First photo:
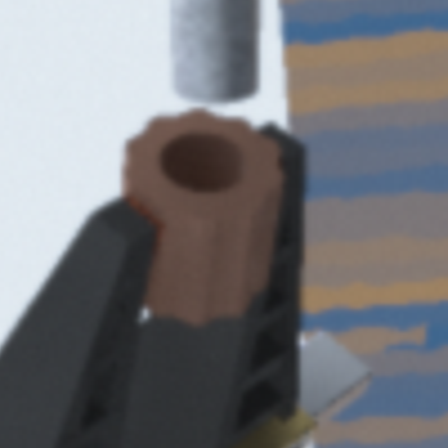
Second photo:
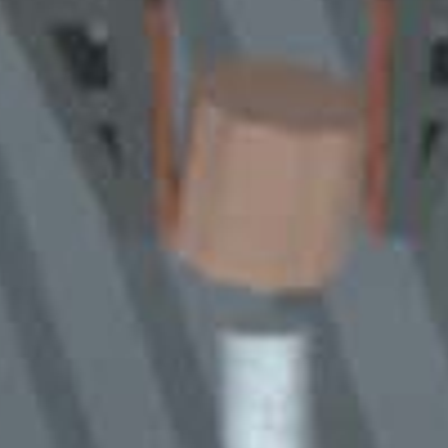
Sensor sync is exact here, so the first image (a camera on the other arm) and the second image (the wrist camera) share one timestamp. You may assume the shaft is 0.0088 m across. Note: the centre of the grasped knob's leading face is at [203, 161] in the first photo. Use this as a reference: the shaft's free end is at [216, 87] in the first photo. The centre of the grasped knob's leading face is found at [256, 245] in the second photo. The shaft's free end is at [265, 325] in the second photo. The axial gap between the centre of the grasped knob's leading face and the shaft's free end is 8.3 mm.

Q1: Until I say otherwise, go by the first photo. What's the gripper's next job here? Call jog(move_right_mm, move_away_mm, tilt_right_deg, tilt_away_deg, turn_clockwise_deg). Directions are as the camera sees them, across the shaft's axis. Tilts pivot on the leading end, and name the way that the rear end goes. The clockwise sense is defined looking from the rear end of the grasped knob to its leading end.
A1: jog(1.4, -0.1, 5, -18, 0)
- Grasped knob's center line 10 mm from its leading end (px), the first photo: [196, 229]
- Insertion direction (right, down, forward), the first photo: [0.01, -0.90, -0.44]
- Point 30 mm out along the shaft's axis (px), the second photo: [263, 14]
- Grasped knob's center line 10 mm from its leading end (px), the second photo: [274, 151]
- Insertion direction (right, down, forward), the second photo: [-0.01, 0.90, 0.43]
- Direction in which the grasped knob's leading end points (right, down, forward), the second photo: [-0.20, 0.75, 0.64]
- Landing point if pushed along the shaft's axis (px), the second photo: [257, 328]
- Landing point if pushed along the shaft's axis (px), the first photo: [202, 86]
